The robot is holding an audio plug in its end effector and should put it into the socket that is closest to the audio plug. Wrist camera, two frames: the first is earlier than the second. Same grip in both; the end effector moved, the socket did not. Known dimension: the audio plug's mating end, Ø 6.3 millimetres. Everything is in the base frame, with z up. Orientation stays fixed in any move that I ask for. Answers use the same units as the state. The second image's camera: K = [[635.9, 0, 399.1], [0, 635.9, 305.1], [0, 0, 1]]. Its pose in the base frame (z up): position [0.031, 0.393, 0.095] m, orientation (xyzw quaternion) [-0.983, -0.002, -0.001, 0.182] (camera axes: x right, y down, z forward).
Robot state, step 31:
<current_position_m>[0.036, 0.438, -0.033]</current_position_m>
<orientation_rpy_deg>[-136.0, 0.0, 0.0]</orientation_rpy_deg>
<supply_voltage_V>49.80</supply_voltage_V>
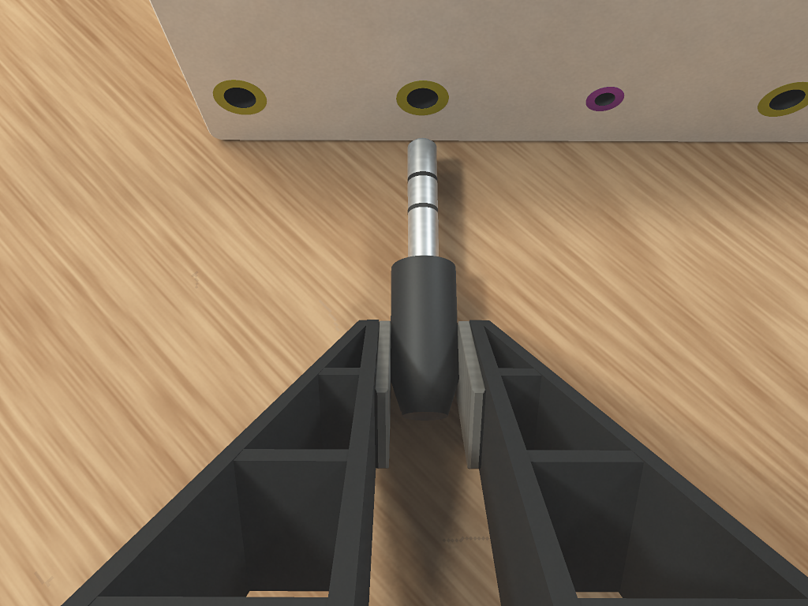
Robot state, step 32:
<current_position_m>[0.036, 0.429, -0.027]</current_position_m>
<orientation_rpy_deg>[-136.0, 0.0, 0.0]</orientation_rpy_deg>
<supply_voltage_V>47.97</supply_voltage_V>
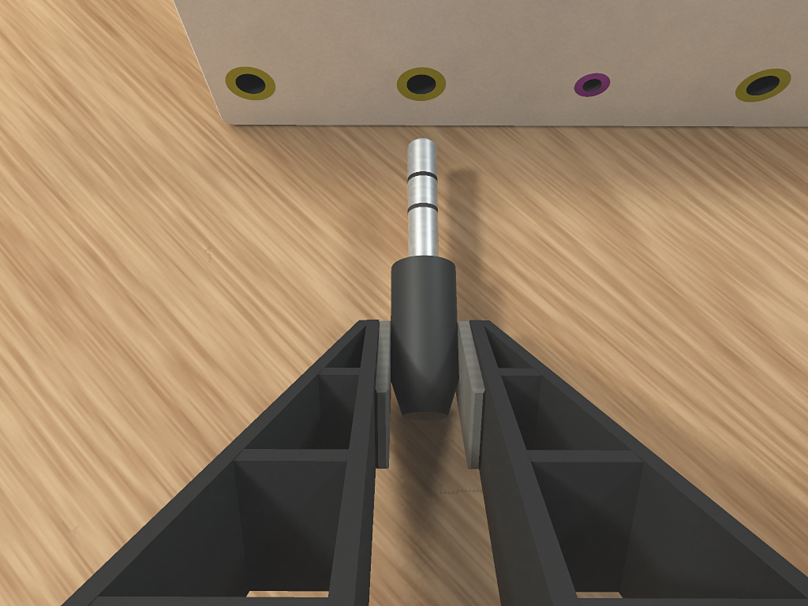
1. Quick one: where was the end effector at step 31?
[0.036, 0.438, -0.033]
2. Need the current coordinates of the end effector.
[0.036, 0.429, -0.027]
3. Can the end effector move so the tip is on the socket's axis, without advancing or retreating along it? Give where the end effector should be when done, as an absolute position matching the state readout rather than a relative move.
[0.036, 0.429, -0.027]
